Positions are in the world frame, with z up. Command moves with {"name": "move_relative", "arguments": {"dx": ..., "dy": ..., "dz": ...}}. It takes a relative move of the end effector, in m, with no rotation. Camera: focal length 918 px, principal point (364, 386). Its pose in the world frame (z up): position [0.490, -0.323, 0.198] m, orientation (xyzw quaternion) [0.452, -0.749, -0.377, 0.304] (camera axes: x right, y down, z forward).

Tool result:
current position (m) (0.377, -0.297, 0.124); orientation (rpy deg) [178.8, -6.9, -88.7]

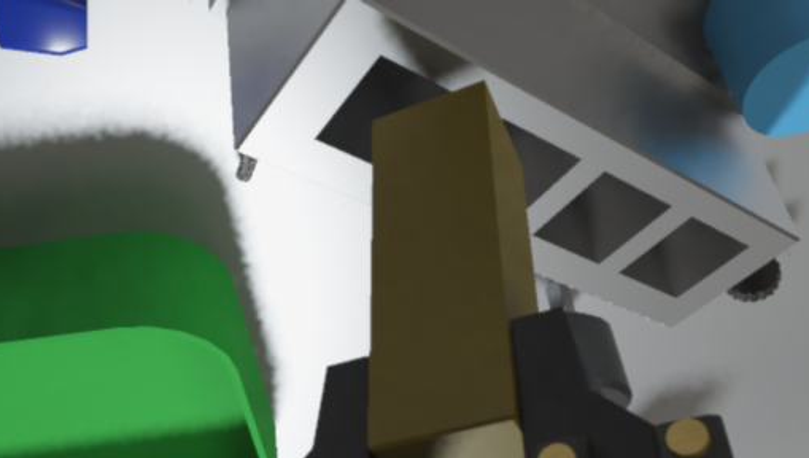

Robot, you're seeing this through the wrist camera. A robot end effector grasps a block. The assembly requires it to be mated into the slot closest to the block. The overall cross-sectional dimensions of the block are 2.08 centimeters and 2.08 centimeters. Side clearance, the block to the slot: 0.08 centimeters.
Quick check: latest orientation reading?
[178.8, -6.9, -88.7]
